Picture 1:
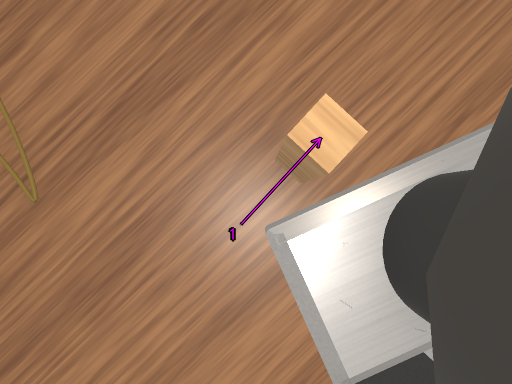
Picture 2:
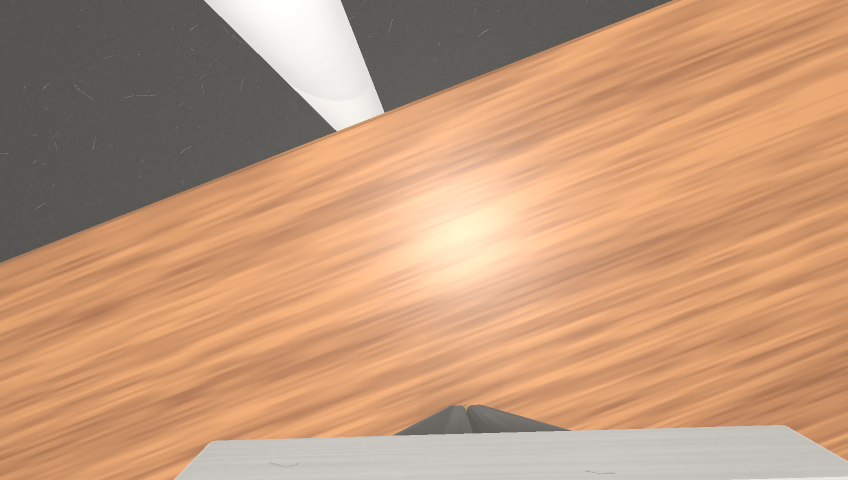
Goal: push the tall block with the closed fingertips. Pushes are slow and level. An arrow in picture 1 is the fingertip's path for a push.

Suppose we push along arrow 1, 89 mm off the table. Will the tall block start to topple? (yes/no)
yes
